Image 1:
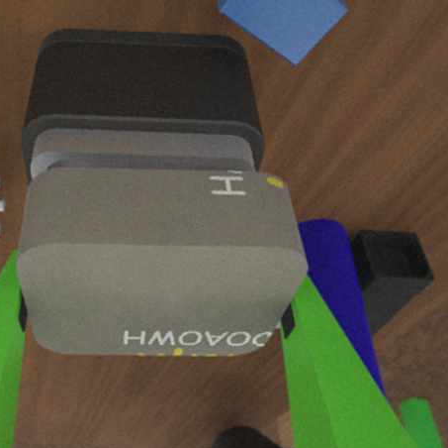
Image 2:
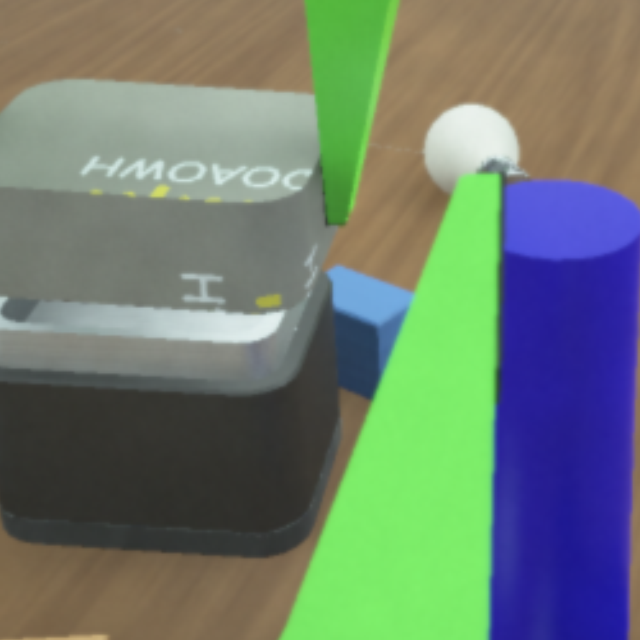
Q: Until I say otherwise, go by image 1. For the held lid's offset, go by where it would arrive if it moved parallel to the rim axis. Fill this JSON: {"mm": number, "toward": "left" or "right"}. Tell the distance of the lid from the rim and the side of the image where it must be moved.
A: {"mm": 3.5, "toward": "left"}

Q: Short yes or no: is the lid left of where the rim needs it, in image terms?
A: No

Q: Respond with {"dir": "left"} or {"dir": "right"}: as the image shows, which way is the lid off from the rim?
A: {"dir": "right"}
